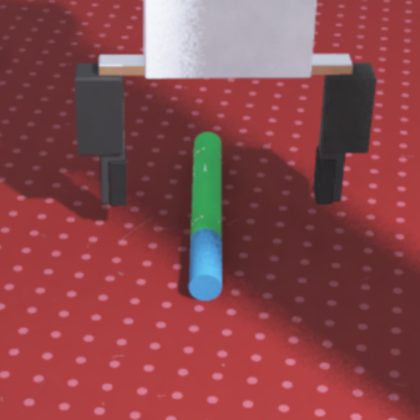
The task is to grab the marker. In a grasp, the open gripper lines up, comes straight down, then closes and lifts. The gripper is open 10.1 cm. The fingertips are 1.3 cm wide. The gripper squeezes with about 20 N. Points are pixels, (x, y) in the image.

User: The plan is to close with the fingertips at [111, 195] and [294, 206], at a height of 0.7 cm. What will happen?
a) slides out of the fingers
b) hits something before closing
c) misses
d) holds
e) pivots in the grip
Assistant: d
